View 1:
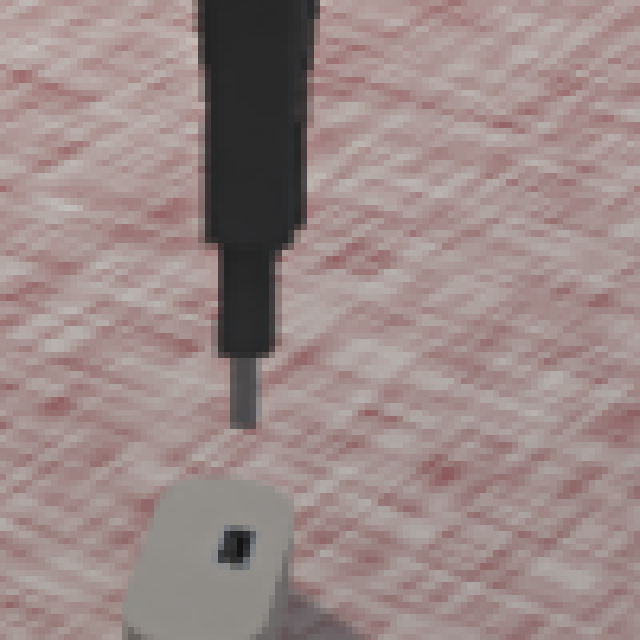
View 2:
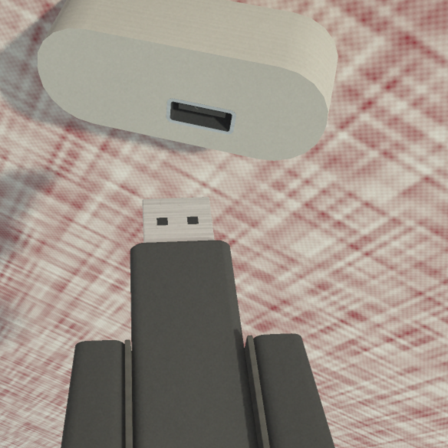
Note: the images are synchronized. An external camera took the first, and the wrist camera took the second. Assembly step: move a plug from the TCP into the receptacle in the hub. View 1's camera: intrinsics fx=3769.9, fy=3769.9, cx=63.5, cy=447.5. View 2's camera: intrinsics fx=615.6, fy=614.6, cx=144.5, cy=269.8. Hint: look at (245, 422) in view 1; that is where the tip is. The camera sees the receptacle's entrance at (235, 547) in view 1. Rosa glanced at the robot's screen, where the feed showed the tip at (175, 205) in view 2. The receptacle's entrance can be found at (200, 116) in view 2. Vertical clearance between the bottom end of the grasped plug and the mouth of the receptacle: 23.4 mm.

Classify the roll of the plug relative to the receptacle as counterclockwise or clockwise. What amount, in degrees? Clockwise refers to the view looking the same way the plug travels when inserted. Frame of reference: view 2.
Counterclockwise, 3 deg
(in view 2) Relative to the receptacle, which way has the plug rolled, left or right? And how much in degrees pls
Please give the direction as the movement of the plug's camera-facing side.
Left, 3 deg
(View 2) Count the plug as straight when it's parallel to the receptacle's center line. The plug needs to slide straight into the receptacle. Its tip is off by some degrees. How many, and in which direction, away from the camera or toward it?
8 degrees, away from the camera.
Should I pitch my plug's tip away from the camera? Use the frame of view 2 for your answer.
No.
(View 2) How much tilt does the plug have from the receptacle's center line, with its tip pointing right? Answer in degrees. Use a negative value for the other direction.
-16
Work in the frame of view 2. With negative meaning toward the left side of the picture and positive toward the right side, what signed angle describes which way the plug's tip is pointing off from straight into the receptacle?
-16°
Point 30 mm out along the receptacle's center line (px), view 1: (247, 389)
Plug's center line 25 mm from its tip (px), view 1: (248, 273)
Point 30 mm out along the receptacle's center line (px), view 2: (161, 232)
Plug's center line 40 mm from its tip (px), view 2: (191, 411)
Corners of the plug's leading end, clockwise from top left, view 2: (142, 198), (209, 195), (207, 212), (142, 215)
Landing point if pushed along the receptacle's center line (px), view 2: (204, 117)
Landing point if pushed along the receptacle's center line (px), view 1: (236, 544)
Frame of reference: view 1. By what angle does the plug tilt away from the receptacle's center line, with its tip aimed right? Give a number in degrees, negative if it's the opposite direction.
3
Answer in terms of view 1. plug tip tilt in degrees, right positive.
3
